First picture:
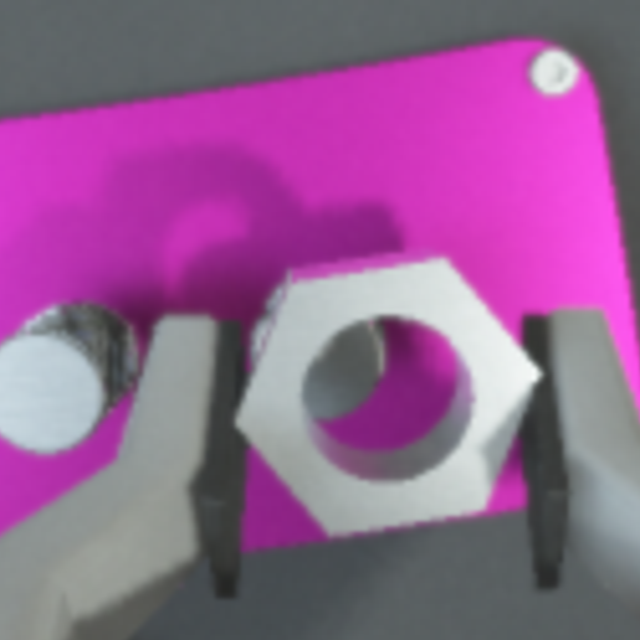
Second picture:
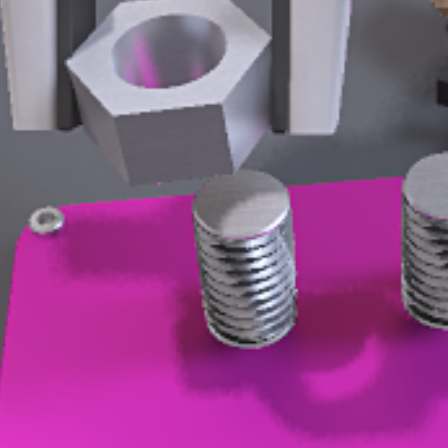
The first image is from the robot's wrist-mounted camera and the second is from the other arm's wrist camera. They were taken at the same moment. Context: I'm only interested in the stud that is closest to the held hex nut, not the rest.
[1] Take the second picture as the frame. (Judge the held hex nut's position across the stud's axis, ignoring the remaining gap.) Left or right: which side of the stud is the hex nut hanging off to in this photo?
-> left
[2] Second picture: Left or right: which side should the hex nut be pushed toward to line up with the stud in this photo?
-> right
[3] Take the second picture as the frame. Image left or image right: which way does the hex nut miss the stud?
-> Image left
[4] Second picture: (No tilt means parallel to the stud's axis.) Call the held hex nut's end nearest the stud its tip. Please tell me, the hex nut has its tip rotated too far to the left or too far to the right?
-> Too far to the right.
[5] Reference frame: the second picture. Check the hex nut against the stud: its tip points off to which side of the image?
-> Right
